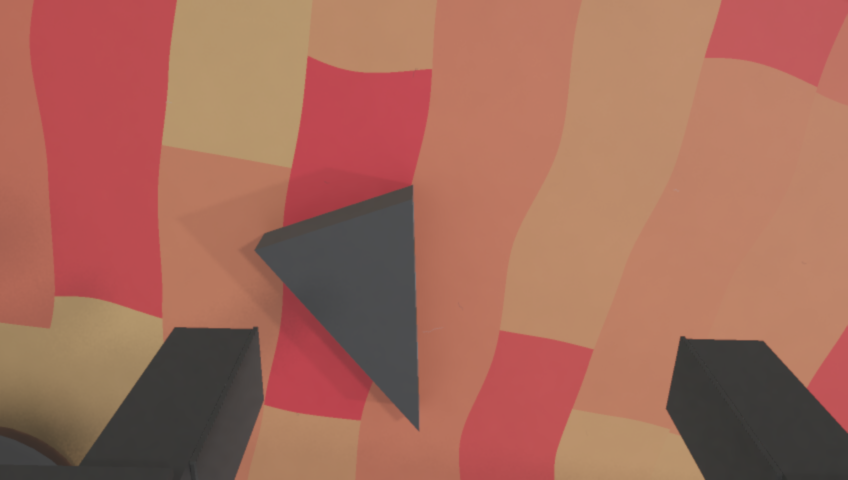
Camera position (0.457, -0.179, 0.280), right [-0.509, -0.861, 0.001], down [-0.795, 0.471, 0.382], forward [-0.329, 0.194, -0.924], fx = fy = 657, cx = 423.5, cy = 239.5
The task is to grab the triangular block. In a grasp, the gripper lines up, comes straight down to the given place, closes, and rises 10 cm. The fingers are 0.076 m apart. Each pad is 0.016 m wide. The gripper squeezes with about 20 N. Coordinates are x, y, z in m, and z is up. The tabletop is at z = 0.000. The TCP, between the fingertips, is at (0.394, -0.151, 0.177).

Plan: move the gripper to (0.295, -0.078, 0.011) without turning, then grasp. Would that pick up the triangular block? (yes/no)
yes
